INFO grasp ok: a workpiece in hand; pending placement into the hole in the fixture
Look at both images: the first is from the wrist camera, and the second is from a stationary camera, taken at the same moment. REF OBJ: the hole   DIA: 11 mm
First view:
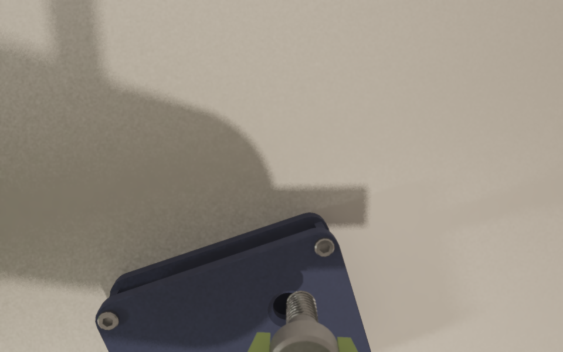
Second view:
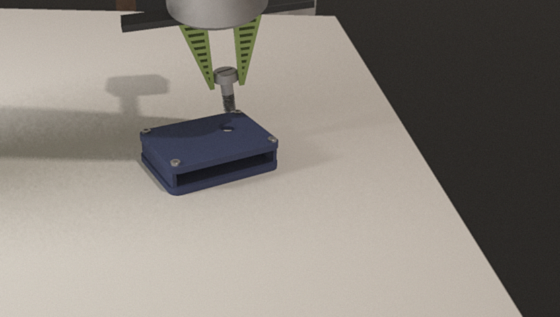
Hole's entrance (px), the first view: [288, 309]
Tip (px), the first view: [301, 303]
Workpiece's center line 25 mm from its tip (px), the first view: [303, 350]
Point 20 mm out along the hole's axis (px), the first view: [296, 342]
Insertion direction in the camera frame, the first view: [-0.11, -0.23, 0.97]
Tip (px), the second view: [229, 110]
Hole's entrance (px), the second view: [227, 126]
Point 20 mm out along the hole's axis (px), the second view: [228, 103]
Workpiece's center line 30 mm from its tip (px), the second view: [225, 74]
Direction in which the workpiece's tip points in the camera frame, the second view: [0.07, 0.86, 0.51]
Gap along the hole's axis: 10 mm
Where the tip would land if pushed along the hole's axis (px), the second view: [229, 122]
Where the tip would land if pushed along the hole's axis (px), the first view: [296, 288]

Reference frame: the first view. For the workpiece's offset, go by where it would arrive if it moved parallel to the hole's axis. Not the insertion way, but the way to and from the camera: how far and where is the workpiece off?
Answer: 7 mm too close to the camera

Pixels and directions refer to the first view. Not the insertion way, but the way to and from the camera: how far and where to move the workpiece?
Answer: 7 mm farther from the camera

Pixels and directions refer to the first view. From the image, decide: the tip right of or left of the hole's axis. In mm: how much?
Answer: Right, 5 mm

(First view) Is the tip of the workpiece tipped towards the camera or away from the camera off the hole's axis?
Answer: Away

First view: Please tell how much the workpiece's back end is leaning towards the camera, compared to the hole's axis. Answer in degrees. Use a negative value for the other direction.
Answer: +2

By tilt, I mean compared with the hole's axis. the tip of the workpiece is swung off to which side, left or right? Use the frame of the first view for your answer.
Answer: right

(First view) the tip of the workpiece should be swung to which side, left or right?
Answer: left
